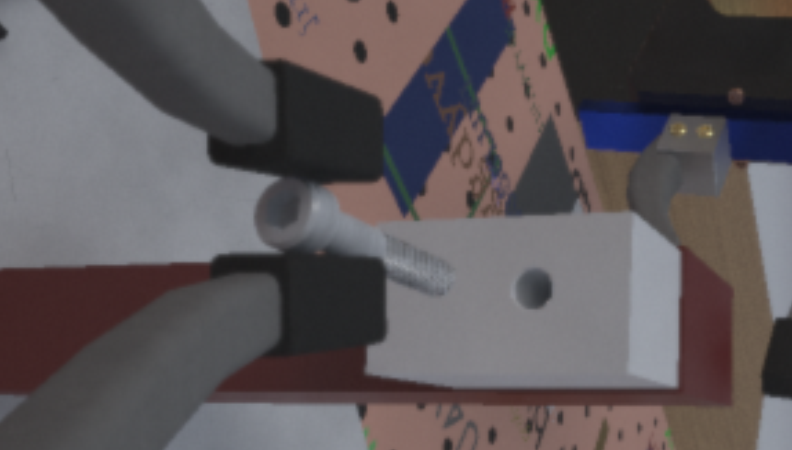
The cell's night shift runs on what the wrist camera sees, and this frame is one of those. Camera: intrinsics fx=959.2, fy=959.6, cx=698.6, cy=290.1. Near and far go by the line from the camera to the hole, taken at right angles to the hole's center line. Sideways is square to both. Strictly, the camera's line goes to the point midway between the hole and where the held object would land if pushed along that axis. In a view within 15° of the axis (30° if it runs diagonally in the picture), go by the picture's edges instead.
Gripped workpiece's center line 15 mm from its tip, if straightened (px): (374, 255)
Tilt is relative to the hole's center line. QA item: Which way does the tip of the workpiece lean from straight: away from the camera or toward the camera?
The tip leans 4° toward the camera.
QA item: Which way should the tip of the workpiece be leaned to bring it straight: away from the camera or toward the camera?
The tip should be leaned 4° away from the camera.
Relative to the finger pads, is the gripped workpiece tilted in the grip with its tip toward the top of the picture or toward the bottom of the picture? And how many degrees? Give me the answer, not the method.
14 degrees down
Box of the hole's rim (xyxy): [513, 269, 551, 309]
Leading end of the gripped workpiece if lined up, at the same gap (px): (469, 261)
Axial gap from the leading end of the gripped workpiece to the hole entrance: 20.3 mm
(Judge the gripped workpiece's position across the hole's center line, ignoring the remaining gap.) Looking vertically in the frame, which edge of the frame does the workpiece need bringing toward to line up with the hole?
The top edge
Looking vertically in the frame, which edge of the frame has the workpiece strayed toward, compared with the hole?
The bottom edge
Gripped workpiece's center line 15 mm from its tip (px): (368, 248)
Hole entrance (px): (532, 289)
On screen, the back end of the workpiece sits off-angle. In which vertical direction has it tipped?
Up
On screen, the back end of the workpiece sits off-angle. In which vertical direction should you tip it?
Down
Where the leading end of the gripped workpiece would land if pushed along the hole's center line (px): (505, 304)
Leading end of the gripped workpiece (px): (438, 279)
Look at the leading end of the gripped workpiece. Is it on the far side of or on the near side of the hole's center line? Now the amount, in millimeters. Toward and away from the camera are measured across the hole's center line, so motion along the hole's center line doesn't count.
3.0 mm to the far side
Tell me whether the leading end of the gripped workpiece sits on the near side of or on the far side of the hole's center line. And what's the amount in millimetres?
3.0 mm to the far side
